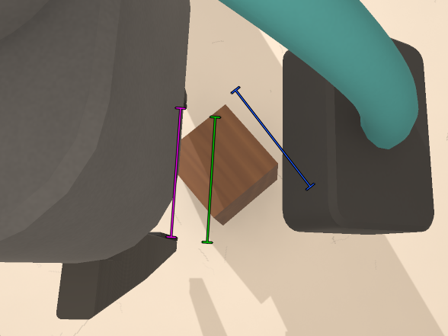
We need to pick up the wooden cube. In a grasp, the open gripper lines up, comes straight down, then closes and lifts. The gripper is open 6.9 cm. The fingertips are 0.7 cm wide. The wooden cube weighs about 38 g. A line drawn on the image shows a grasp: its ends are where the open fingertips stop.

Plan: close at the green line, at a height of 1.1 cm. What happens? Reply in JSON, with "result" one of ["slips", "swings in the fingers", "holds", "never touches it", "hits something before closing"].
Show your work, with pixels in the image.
Open fingertips: (207, 242) and (215, 117)
Way in: clear.
The fingers overlap it by 2.8 cm from their tips.
They meet a corner or a slope.
That's too steep for friction to hold.
Answer: {"result": "slips"}
